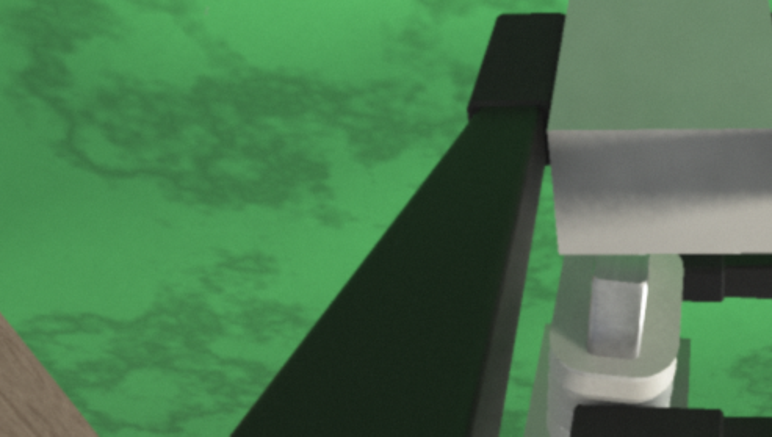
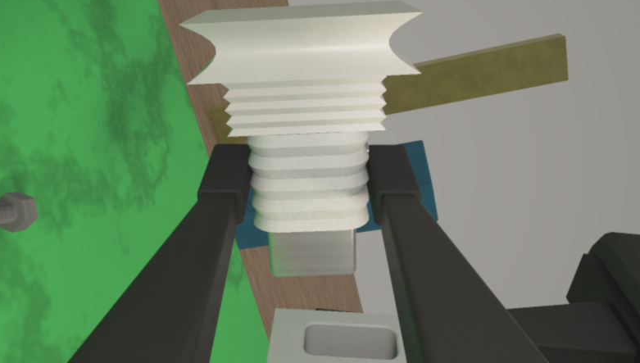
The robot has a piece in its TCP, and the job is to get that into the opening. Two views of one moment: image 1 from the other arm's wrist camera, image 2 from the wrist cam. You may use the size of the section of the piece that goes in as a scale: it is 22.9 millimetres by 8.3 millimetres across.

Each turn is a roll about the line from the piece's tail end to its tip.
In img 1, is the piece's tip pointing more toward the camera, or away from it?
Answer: Toward
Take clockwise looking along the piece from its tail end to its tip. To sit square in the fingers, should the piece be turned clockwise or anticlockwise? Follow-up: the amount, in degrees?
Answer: 0°
